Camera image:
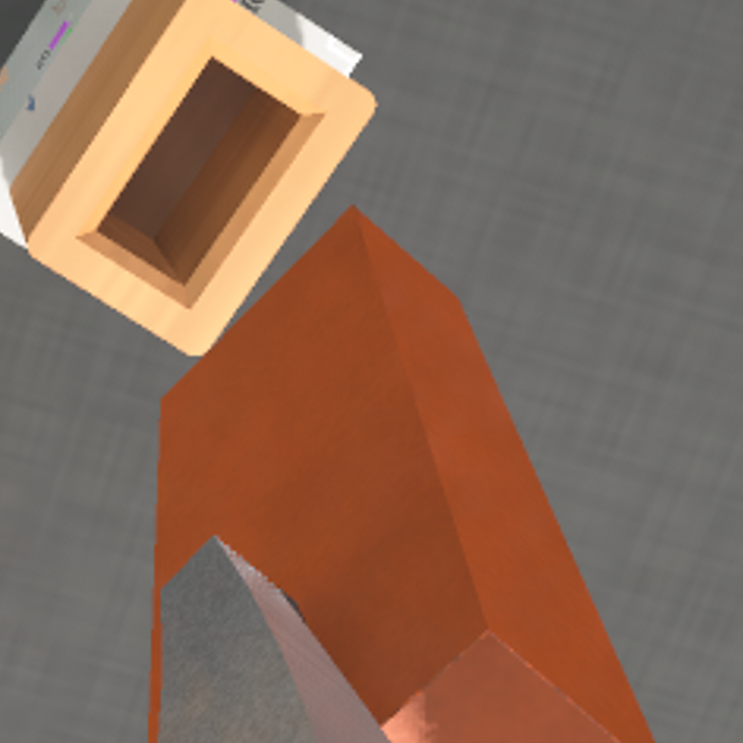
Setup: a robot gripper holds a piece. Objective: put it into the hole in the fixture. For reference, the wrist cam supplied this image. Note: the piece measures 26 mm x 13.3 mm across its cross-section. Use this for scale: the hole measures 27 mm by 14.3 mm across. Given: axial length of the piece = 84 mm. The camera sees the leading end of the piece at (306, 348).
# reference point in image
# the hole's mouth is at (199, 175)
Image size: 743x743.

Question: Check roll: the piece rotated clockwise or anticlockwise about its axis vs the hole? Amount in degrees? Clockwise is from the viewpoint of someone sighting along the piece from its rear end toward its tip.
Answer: clockwise, 8°
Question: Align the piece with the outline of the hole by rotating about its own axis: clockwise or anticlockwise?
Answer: anticlockwise
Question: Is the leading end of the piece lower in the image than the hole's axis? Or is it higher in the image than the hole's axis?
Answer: lower
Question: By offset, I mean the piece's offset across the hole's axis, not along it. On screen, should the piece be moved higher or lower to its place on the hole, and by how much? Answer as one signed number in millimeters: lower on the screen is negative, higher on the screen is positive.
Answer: +4.9 mm
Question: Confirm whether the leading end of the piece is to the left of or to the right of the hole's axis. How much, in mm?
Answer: left, 0.7 mm
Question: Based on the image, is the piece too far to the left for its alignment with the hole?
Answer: Yes
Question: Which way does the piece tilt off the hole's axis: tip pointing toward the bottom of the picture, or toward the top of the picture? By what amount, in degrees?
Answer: up, 5°
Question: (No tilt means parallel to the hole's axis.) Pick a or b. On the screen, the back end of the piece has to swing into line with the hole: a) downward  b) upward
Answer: b
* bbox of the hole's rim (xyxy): [96, 57, 305, 290]
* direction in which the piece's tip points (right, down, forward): [0.14, -0.33, 0.93]
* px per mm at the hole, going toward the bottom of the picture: 7.6
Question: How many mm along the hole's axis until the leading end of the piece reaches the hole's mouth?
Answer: Unclear from nearly end-on: about 57 to 83 mm. A side view would help.
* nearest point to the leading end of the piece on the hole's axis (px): (316, 298)
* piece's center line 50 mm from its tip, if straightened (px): (457, 531)
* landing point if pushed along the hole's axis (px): (192, 212)
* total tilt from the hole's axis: 9°
